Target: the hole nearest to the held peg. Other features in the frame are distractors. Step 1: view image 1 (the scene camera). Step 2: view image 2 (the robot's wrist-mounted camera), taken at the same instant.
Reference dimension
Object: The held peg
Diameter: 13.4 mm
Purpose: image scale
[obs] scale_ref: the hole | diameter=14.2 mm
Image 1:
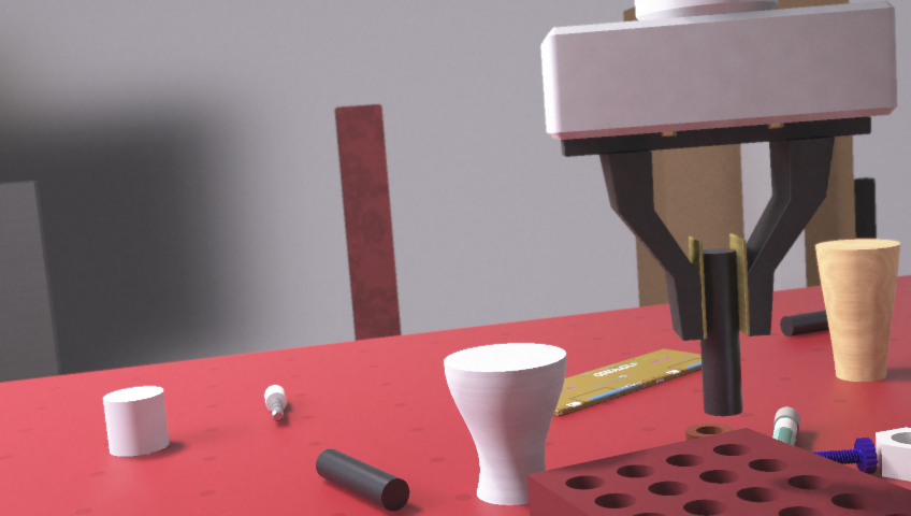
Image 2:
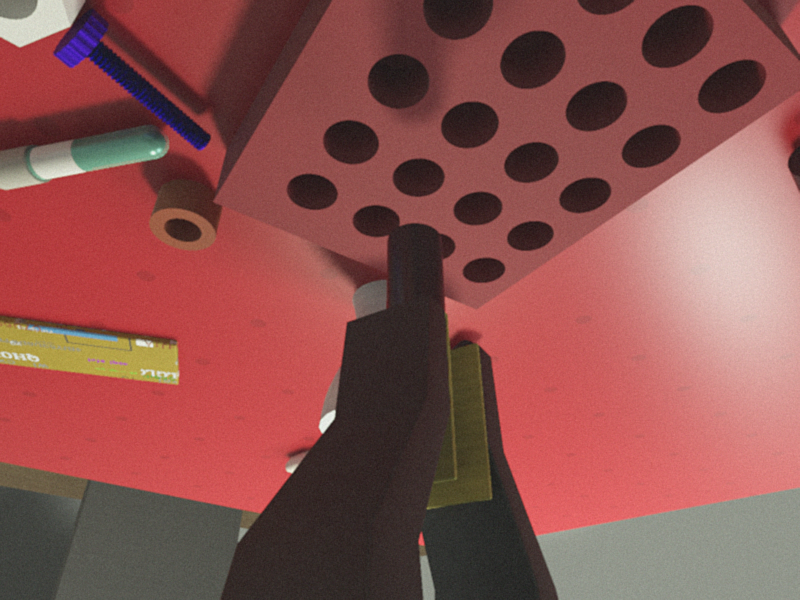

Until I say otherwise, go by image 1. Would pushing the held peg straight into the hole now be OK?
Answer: Not yet. Move the held peg 2.2 mm to the left and 0.8 mm nearer to the camera. Then push it straight in.
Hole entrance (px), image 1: (719, 476)
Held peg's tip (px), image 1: (723, 410)
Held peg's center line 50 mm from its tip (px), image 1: (716, 270)
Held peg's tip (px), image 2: (414, 241)
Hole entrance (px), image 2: (418, 178)
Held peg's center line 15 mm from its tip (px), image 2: (415, 291)
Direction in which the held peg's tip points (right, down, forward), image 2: [0.00, -0.83, 0.56]
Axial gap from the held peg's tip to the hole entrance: 23.7 mm
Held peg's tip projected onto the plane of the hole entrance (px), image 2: (413, 173)
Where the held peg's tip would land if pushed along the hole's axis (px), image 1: (726, 475)
